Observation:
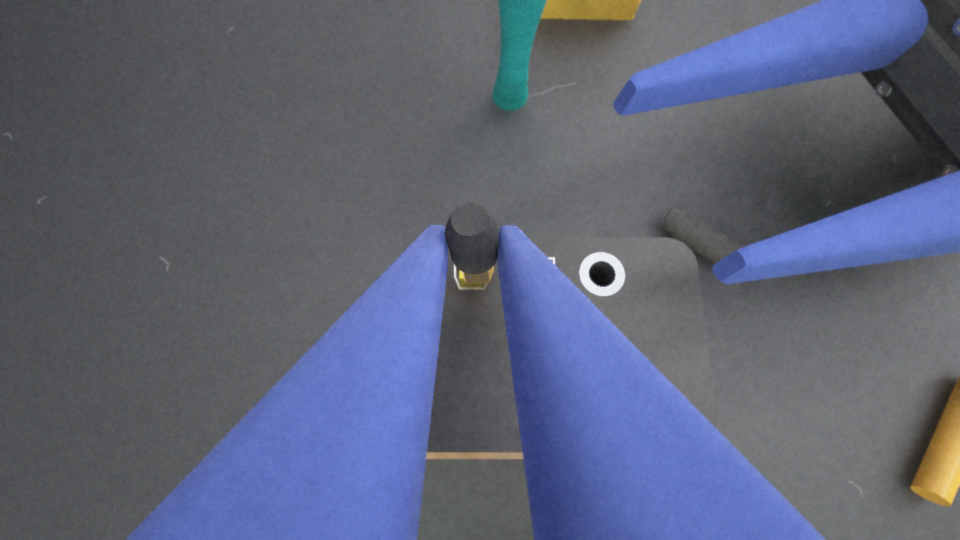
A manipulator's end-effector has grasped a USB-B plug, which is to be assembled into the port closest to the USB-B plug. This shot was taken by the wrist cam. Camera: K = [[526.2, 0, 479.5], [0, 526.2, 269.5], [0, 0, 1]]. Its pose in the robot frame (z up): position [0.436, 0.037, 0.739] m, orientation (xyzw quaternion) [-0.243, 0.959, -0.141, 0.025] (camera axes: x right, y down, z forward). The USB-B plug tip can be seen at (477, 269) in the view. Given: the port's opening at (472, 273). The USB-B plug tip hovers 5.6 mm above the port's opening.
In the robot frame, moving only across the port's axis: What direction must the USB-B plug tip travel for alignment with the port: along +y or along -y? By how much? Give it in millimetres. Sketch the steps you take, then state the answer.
Move right ≈ -1.2 mm, along [-0.90, -0.44, 0.00]
Move to the far side ≈ 0.6 mm, along [0.44, -0.90, 0.00]
y: -1.2 × -0.44 + 0.6 × -0.9 = 0.0 mm
Answer: 0.0 mm
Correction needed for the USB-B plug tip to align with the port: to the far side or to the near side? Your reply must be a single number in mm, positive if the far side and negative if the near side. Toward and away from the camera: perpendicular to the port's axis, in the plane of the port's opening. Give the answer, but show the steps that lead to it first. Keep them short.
Lower end at (477, 269), port at (472, 273)
Gap along the axis ≈ 5.6 mm
Pushed straight in, it lands at (476, 275)
Its miss has a component of 2.3 px to the near side
Scale that way ≈ 3.76 px/mm
Offset = 2.3 / 3.76 = 0.6 mm
Answer: +0.6
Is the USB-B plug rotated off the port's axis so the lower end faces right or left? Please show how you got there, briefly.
Lower end at (477, 269)
30 mm back along its center line: (470, 221)
If it were straight, that would be at (479, 224)
The difference has a component of 9.8 px left
At about 5.25 px/mm, that's 9.8 / 5.25 = 1.9 mm
Its back end leans asin(1.9 / 30) = 4° that way, so its lower end points right
Answer: Right
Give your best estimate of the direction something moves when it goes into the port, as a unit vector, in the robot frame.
[0.00, 0.00, -1.00]
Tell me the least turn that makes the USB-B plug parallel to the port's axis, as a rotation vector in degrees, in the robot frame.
[1, -4, 0]
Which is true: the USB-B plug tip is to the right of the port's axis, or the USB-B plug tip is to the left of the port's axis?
Right
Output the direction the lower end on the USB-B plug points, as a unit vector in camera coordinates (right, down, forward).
[0.04, 0.30, 0.95]
